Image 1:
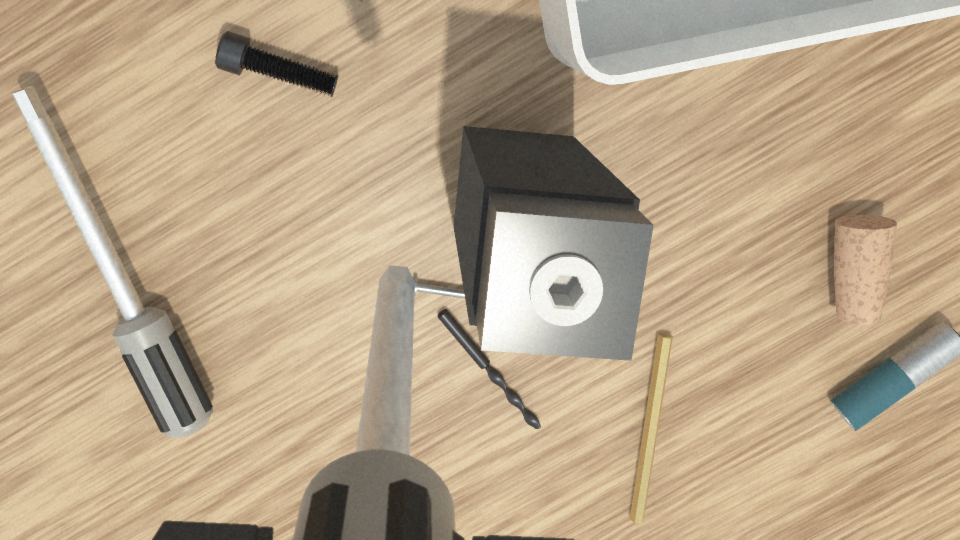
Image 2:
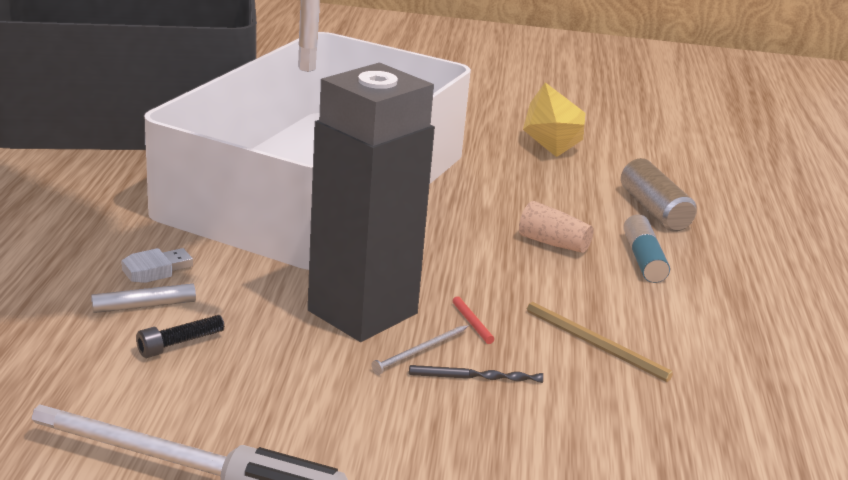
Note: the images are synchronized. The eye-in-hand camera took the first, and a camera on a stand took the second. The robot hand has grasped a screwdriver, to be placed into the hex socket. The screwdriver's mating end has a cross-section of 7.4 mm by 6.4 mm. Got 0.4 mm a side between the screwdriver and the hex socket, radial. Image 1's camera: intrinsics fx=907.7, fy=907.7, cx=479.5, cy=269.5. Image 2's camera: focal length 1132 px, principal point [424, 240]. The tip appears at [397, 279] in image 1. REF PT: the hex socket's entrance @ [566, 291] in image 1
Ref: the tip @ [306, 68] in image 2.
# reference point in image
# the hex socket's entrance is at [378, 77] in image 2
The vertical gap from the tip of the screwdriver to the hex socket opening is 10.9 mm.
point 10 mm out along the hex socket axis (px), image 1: [574, 306]
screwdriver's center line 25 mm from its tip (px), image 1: [393, 326]
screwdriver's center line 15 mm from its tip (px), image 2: [308, 33]
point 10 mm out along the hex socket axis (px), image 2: [379, 55]
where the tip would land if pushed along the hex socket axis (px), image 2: [305, 94]
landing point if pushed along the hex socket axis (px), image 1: [398, 264]
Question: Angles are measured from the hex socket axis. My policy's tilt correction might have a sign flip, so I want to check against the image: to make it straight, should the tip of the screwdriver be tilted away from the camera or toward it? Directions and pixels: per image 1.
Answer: The tip should be tilted away from the camera.
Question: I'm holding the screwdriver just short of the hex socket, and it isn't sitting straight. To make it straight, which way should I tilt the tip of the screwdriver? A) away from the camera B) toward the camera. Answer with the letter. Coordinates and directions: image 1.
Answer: A
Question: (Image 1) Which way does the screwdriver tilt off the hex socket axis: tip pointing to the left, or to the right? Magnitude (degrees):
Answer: 1° right
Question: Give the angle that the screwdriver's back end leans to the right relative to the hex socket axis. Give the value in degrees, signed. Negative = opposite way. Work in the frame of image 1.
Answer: -1
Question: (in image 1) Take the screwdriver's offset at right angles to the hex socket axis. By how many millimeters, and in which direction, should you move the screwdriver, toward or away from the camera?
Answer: 15.3 mm away from the camera
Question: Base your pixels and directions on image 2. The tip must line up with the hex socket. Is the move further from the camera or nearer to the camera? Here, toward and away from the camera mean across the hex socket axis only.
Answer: further
